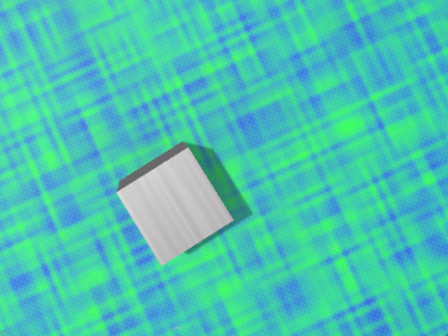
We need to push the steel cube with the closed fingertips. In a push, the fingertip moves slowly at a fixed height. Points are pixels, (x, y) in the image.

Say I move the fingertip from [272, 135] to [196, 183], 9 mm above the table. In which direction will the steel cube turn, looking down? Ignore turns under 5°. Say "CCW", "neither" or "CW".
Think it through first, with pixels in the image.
In the image, it goes mostly left.
The center of mass is at [172, 199].
The push's line passes through the center of mass.
Pushing left, through the center of mass, slides it with almost no turn.
Answer: neither
